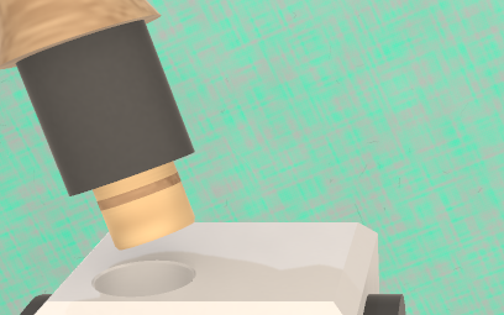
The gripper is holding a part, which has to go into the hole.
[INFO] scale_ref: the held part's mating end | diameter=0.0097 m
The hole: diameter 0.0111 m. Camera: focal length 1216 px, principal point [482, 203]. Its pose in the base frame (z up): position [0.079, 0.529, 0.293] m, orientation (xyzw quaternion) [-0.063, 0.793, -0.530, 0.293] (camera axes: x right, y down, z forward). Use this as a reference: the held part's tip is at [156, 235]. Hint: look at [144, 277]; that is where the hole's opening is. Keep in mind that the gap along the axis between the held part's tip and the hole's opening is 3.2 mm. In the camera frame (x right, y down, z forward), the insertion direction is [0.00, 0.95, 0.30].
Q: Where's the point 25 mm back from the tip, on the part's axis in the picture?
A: [76, 32]

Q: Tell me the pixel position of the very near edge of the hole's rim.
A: [145, 295]

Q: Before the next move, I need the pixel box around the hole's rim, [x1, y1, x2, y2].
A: [94, 261, 193, 295]

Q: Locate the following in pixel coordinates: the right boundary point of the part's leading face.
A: [194, 221]

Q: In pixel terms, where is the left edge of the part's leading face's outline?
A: [118, 249]

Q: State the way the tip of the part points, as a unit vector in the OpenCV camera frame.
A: [0.33, 0.93, 0.15]

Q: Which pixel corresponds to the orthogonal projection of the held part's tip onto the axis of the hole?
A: [141, 251]

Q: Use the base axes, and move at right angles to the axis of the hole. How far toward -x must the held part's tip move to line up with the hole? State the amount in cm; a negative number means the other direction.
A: 0.2

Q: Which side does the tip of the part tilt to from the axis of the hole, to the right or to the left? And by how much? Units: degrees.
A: Right, 15.9 degrees

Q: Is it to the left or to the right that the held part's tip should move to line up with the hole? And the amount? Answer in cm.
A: Left, 0.2 cm

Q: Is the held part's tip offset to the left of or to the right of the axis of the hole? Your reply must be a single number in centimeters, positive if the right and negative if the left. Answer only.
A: 0.2

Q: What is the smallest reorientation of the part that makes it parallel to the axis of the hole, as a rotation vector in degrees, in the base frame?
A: [2, -20, -3]

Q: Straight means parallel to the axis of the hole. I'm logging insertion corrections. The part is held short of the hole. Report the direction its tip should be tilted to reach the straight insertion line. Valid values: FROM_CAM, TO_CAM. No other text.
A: FROM_CAM

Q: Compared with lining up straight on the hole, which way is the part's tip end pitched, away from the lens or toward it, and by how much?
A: Toward the lens, 13.5°

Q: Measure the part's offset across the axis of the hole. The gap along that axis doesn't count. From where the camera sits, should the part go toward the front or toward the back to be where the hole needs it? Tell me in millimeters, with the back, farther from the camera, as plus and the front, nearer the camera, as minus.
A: -5 mm

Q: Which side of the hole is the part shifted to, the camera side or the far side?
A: The far side, 5 mm.

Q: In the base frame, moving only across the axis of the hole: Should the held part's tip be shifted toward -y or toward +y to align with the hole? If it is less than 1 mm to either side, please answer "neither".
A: +y

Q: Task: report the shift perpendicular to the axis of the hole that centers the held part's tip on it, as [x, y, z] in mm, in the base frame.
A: [-2.2, 5.0, 0.1]

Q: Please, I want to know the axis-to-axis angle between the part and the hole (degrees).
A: 20.8 degrees
